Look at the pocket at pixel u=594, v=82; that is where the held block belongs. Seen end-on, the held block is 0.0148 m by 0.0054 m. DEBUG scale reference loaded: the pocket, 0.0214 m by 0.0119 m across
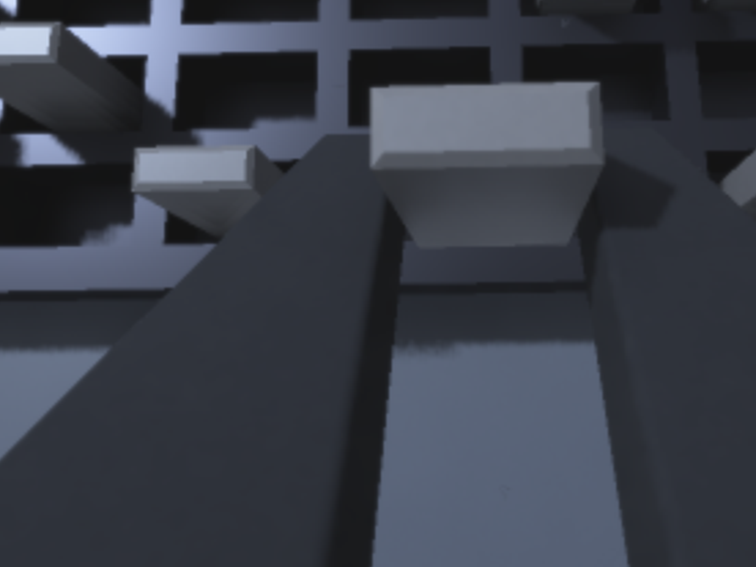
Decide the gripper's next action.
Shift the held block 15.4 mm to the right and 26.5 mm toward the top of the picture. Then push it straight in.
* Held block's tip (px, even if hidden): (492, 220)
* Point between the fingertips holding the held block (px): (489, 179)
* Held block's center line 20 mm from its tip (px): (490, 185)
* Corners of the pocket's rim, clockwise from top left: (521, 45), (663, 42), (670, 120), (523, 123)
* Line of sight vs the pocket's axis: 16°
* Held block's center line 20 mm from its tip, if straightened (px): (491, 185)
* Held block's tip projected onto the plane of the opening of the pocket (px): (493, 266)
